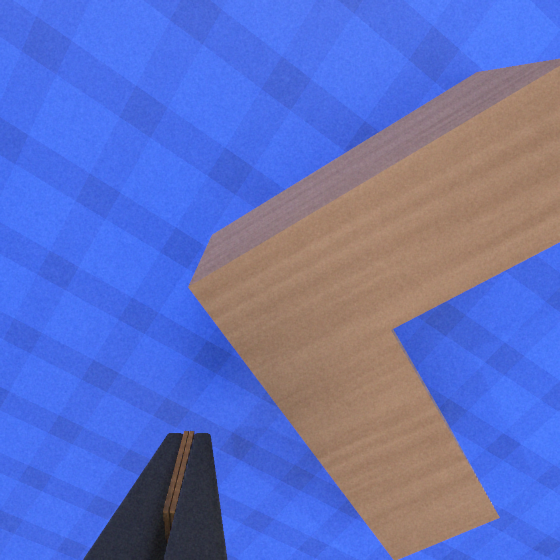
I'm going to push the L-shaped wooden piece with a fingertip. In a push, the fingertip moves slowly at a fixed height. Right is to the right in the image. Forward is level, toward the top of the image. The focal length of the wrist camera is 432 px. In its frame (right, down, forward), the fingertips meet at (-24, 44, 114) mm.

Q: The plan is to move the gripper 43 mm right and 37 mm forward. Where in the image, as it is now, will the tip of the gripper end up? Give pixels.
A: (360, 322)

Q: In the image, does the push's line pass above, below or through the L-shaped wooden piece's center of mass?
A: Through it

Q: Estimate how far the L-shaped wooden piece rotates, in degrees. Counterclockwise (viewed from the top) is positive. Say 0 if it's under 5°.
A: 0

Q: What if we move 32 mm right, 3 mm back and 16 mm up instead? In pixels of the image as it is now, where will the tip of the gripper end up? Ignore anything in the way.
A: (315, 504)
